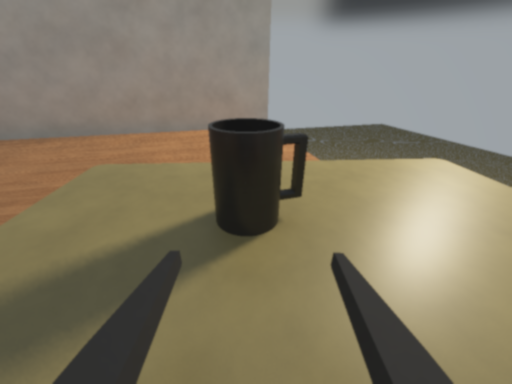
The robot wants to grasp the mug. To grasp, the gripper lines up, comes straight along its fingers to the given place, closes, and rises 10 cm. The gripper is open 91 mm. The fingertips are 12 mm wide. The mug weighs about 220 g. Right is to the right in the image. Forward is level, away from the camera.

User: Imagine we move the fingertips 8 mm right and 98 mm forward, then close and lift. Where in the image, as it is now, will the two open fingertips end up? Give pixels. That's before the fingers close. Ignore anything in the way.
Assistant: (218, 185) and (310, 186)

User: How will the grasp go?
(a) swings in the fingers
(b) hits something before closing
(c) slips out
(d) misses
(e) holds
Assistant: b

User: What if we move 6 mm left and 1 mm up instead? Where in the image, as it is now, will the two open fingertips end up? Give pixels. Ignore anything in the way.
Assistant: (170, 255) and (322, 257)
